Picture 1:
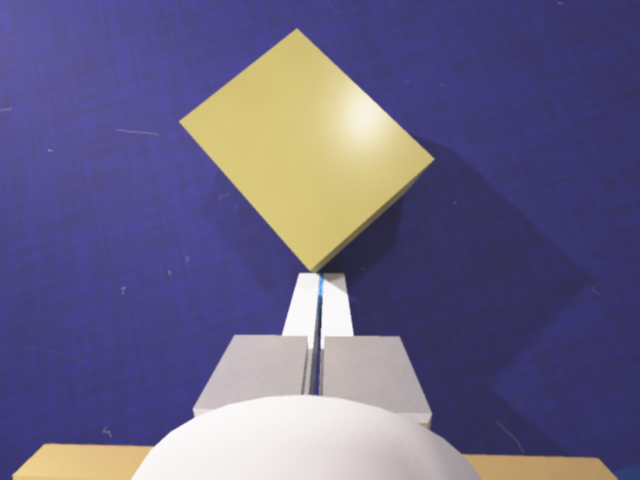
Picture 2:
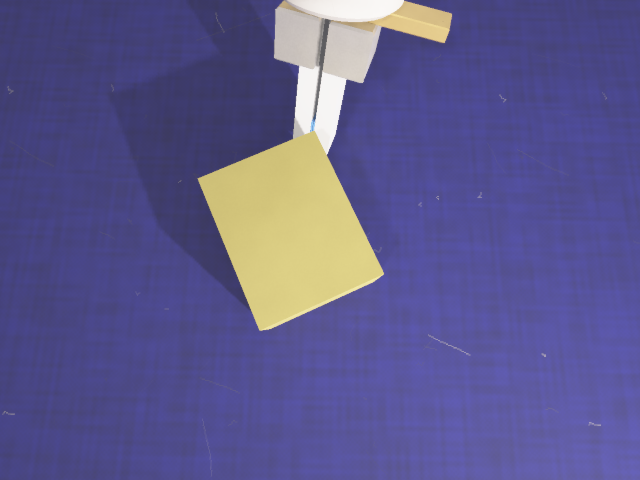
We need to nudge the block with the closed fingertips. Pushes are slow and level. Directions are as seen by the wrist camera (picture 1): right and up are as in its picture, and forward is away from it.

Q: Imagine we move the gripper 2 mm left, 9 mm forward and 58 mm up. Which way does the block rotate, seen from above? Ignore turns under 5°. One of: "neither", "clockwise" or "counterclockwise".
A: neither

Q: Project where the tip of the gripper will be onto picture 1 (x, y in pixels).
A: (317, 176)
